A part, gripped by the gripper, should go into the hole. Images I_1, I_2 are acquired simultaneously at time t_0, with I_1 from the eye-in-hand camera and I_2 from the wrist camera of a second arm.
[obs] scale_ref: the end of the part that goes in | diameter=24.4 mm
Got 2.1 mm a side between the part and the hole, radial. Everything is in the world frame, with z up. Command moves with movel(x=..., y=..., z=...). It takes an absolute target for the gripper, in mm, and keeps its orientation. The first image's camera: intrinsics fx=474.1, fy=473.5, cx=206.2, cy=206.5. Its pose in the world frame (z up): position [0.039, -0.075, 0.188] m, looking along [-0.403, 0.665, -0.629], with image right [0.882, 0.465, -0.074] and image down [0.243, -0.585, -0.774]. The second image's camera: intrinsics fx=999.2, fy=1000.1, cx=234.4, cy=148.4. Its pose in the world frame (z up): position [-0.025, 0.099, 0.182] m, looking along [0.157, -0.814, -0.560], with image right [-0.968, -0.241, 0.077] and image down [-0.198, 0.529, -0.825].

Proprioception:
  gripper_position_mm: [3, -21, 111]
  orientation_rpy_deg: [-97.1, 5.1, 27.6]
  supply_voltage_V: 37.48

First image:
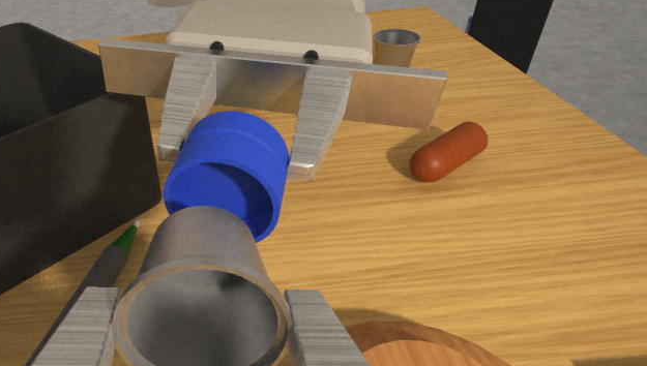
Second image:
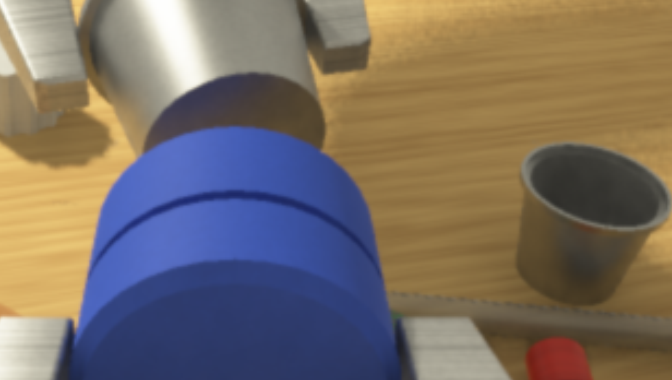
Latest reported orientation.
[-97.1, 5.1, 27.6]
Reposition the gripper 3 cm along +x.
movel(x=33, y=-21, z=111)
